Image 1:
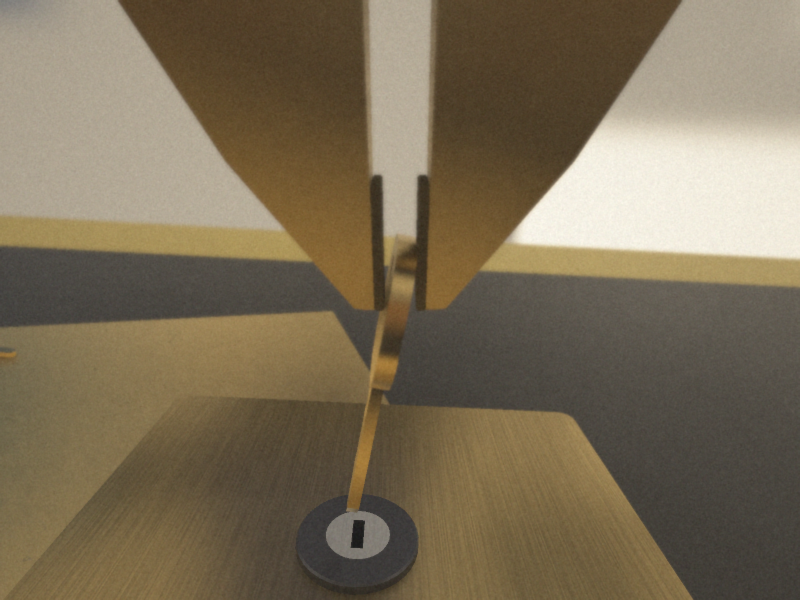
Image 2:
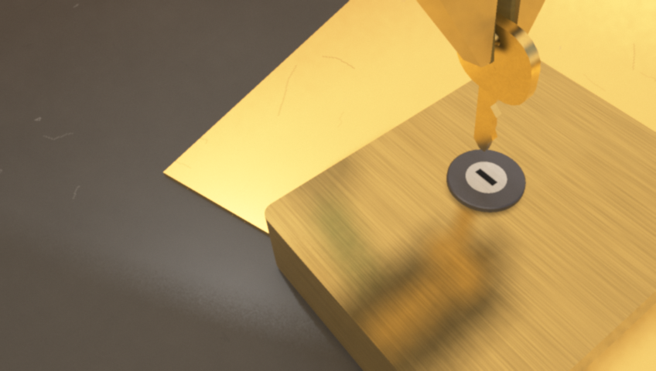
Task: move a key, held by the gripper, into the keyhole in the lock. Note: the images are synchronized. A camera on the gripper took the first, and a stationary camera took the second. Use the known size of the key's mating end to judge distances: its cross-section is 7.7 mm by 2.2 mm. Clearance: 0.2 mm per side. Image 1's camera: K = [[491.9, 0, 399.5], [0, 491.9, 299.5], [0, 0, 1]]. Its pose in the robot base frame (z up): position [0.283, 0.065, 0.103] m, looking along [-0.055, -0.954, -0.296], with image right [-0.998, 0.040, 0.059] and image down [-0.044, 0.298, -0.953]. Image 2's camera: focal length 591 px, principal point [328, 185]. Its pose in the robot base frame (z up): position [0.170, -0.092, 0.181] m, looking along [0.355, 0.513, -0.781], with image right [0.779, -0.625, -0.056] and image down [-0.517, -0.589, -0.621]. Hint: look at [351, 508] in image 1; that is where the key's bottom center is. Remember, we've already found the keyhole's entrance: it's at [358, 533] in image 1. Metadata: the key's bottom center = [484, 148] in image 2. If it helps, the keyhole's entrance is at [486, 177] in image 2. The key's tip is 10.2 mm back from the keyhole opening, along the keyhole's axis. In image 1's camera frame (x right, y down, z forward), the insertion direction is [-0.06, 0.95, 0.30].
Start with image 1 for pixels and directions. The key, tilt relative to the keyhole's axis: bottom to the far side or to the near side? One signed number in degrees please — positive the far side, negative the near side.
-1.5
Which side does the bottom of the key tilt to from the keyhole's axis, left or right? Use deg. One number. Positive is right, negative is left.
-8.1
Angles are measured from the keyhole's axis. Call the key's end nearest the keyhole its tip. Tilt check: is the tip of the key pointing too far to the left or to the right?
left
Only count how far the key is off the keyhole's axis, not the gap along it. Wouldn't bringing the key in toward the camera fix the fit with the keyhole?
No
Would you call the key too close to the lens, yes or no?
Yes
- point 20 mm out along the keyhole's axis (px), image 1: [361, 453]
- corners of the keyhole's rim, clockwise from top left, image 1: [353, 520], [365, 520], [362, 548], [350, 548]
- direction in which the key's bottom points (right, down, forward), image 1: [-0.20, 0.95, 0.26]
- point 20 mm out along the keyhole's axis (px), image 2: [495, 136]
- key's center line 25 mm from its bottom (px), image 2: [490, 99]
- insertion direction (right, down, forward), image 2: [0.06, 0.62, 0.78]
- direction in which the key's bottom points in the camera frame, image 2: [0.15, 0.53, 0.84]
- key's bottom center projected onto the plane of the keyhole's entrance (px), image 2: [479, 168]
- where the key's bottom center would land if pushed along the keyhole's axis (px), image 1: [350, 548]
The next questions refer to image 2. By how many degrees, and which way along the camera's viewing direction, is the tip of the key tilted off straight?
7.7° away from the camera
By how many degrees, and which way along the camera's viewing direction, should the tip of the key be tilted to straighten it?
7.7° toward the camera
